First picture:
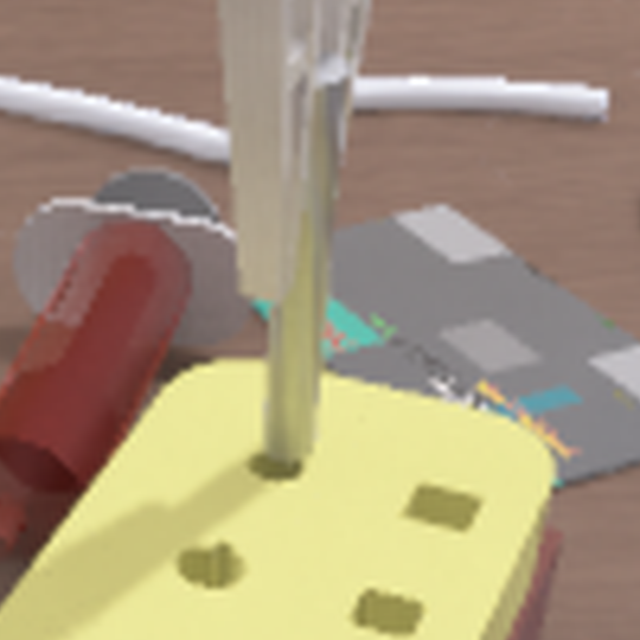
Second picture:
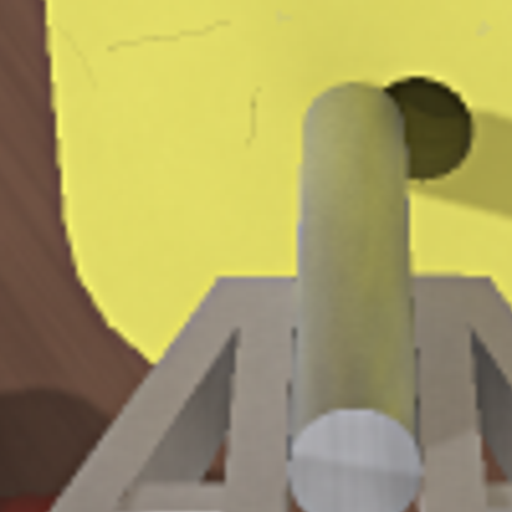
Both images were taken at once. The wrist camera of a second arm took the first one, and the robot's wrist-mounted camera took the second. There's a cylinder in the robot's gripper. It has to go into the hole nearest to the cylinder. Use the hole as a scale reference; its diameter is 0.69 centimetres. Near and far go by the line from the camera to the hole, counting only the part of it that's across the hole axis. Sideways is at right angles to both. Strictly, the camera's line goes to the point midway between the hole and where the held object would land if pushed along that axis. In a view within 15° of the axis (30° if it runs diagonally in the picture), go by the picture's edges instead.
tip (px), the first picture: (287,445)
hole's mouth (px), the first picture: (275,465)
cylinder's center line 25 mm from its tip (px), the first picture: (301,273)
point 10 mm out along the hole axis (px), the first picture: (284,393)
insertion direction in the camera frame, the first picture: [-0.01, 0.76, 0.64]
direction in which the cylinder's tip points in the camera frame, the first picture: [0.04, 0.67, 0.74]
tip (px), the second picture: (353,131)
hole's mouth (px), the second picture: (419,129)
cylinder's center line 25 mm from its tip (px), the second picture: (353,275)
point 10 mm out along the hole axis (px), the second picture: (398,183)
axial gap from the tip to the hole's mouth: 0.001 m
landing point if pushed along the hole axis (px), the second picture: (354,128)
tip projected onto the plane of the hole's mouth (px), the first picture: (287,449)
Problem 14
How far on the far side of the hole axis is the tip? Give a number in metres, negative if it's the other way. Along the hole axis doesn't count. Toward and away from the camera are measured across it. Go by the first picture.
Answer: 0.004
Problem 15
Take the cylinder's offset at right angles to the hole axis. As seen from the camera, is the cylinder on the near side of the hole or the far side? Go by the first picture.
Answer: far
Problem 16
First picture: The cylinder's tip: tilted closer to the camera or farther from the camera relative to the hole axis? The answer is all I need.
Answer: farther
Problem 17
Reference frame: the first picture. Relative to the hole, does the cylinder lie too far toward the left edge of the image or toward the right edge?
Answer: It lies too far toward the right edge.
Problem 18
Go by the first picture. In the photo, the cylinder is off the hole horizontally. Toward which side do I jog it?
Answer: The left side
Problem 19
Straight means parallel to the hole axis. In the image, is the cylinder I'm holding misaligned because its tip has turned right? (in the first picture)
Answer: Yes
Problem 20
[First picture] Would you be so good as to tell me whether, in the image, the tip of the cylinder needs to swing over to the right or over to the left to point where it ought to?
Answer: It needs to swing 2° over to the left.
